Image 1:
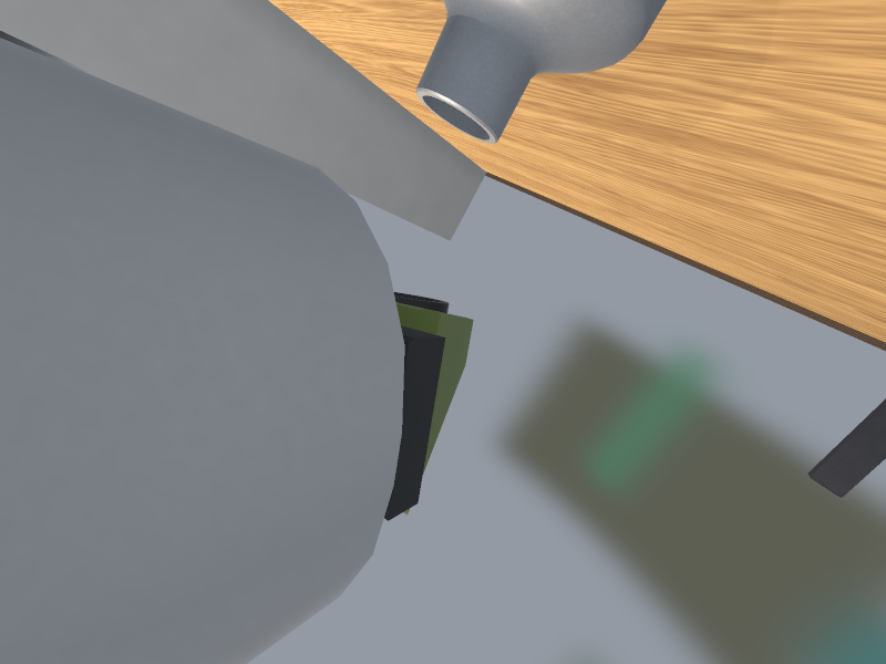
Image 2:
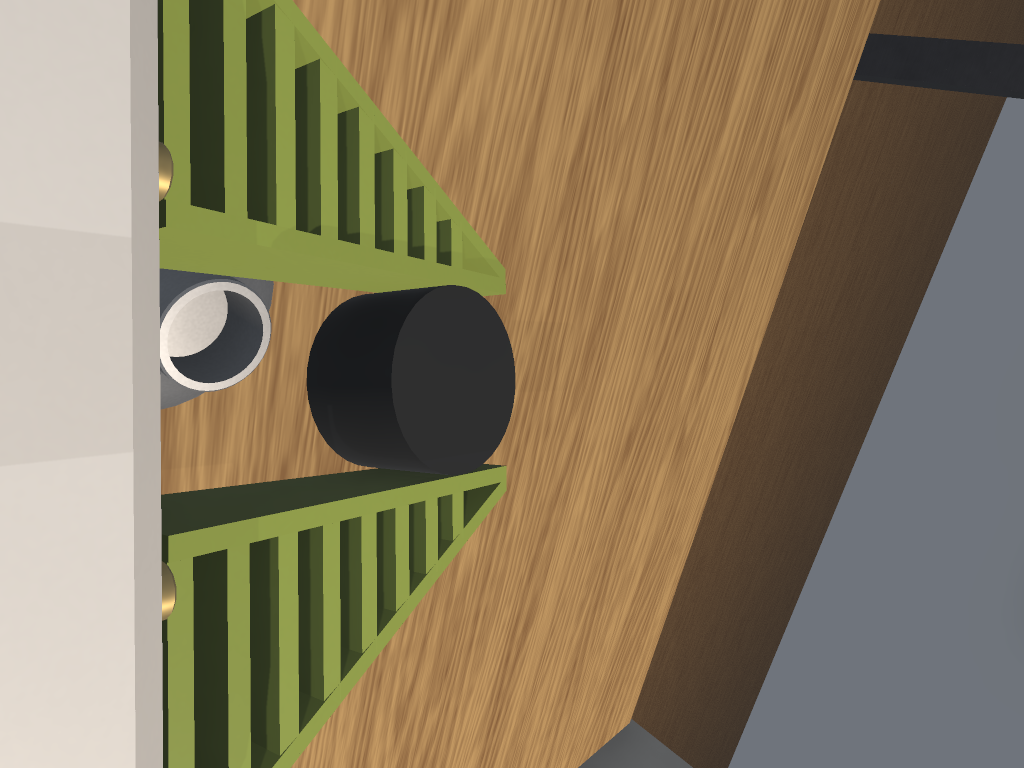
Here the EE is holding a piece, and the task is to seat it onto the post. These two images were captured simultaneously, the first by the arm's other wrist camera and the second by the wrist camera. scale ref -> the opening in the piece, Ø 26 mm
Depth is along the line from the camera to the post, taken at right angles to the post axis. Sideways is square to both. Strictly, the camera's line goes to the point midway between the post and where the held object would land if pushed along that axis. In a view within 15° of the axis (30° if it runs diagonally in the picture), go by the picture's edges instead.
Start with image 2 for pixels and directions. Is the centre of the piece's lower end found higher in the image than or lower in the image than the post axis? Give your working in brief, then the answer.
Leading end at (376, 380), post at (217, 337)
Gap along the axis ≈ 49.7 mm
Pushed straight on, it lands at (233, 294)
Its miss has a component of 44.9 px up in the image
Scale that way ≈ 4.78 px/mm
Offset = 44.9 / 4.78 = 9.4 mm
Answer: Higher
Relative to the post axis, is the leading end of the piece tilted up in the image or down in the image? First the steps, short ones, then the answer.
Leading end at (376, 380)
10 mm back along its center line: (419, 380)
If it were straight, that would be at (414, 403)
The difference has a component of 22.1 px up in the image
At about 6.24 px/mm, that's 22.1 / 6.24 = 3.5 mm
Its back end leans asin(3.5 / 10) = 20° that way, so its leading end points down in the image
Answer: Down
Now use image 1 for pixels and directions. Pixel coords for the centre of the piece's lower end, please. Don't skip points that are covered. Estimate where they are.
(401, 295)
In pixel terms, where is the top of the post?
(456, 119)
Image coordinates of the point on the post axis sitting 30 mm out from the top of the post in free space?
(407, 220)
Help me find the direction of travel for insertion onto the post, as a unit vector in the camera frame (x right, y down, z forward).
[0.47, -0.83, -0.28]
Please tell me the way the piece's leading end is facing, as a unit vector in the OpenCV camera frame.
[0.16, -0.98, -0.13]
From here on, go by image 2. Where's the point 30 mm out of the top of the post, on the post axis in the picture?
(293, 390)
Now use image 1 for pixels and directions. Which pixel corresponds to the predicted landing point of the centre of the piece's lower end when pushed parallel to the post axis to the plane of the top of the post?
(485, 131)
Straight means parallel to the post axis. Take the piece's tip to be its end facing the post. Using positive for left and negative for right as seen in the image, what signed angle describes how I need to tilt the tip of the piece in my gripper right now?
-18°
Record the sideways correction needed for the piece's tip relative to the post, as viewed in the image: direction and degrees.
Right, 18°
